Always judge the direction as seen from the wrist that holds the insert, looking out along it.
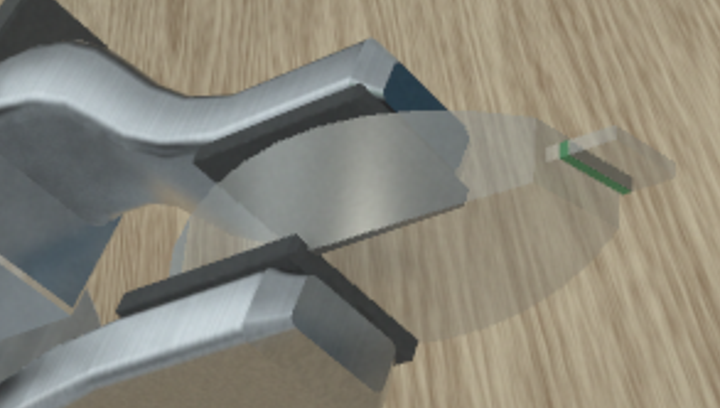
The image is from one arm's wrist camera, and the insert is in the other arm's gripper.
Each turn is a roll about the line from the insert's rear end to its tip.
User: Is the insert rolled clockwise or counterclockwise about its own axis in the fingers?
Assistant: Clockwise
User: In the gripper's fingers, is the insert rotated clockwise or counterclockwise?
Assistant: Clockwise
